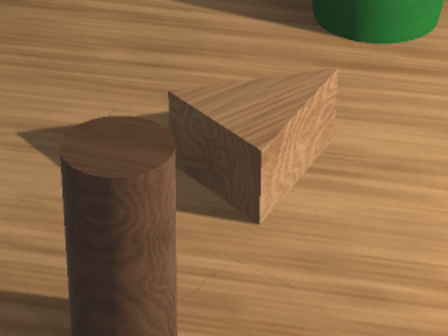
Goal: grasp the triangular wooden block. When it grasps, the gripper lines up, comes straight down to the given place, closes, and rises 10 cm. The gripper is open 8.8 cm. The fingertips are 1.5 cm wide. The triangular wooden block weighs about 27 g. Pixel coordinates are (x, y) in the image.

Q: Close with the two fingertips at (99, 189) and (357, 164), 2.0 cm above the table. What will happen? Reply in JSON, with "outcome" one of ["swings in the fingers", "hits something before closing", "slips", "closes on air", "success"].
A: {"outcome": "slips"}
